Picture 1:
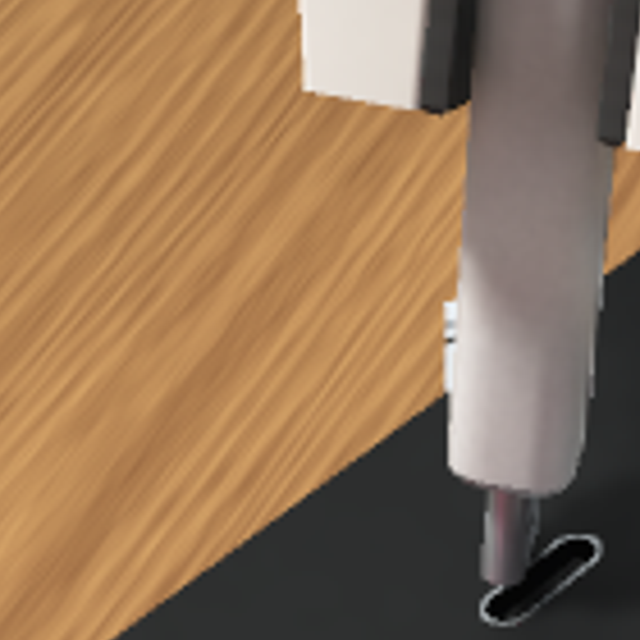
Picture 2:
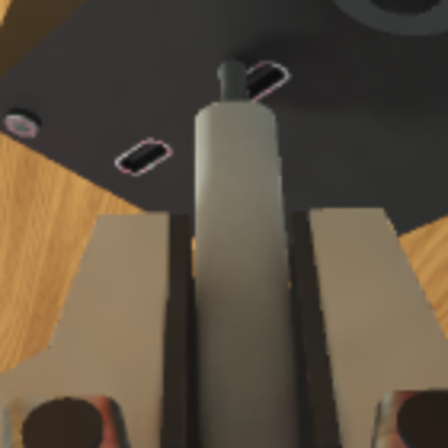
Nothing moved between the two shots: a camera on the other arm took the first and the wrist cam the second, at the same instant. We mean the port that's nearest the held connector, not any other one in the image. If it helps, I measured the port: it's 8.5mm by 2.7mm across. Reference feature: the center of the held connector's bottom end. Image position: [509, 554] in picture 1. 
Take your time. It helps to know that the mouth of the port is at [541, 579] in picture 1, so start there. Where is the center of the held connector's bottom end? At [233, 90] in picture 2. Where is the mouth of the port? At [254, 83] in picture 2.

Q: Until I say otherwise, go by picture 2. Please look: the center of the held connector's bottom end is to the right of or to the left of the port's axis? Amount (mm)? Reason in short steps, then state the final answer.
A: Leading end at [233, 90], port at [254, 83]
Gap along the axis ≈ 1.5 mm
Pushed straight in, it lands at [237, 77]
Its miss has a component of 18.7 px left
Scale that way ≈ 10.33 px/mm
Offset = 18.7 / 10.33 = 1.8 mm
Answer: Left, 1.8 mm
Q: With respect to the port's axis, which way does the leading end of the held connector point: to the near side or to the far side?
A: Far side
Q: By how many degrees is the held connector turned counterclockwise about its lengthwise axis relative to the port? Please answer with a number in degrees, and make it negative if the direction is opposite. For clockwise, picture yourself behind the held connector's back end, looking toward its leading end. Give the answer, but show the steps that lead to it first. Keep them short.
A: Across its leading end, its midline runs from [220, 90] to [246, 89]
Matched to the port, that would run from [223, 84] to [244, 95]
So it's rolled about 37° counterclockwise
Answer: 37
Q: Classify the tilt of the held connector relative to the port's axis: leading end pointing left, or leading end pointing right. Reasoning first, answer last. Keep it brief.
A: Leading end at [233, 90]
30 mm back along its center line: [246, 369]
If it were straight, that would be at [155, 401]
The difference has a component of 79.7 px right
At about 13.04 px/mm, that's 79.7 / 13.04 = 6.1 mm
Its back end leans asin(6.1 / 30) = 12° that way, so its leading end points left
Answer: Left
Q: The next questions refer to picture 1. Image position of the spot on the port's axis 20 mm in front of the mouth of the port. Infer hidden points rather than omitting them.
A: [469, 300]
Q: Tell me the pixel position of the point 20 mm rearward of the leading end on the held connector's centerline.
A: [535, 238]
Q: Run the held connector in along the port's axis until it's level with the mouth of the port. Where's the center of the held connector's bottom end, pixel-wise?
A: [514, 573]
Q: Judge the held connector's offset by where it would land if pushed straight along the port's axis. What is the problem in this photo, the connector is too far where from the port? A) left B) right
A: A
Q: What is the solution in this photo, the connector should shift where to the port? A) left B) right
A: B
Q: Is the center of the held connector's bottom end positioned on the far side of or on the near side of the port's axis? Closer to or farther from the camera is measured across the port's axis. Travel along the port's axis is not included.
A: Far side
